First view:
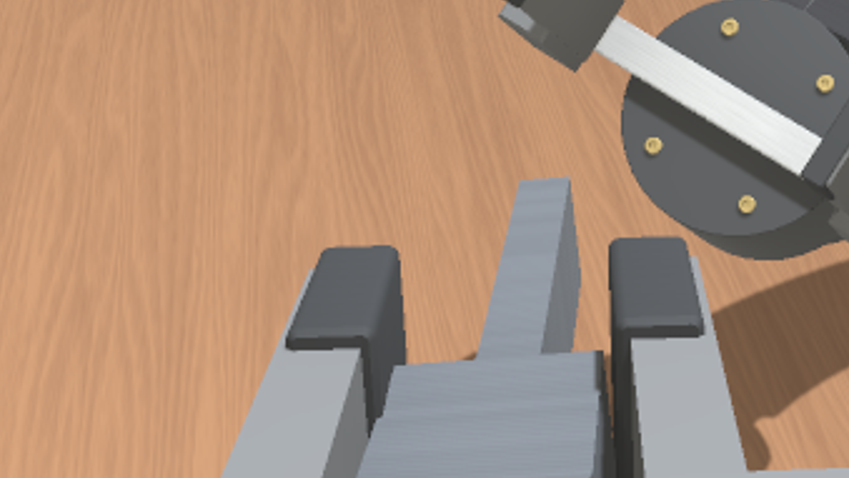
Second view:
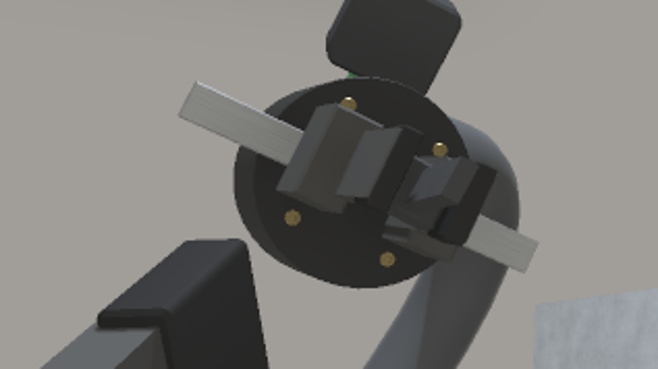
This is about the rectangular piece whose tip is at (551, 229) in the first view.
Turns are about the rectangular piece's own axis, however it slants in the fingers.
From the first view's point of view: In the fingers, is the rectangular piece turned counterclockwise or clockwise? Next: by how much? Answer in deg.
4° counterclockwise

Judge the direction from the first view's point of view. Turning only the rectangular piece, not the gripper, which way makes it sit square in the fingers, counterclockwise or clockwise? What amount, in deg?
4° clockwise
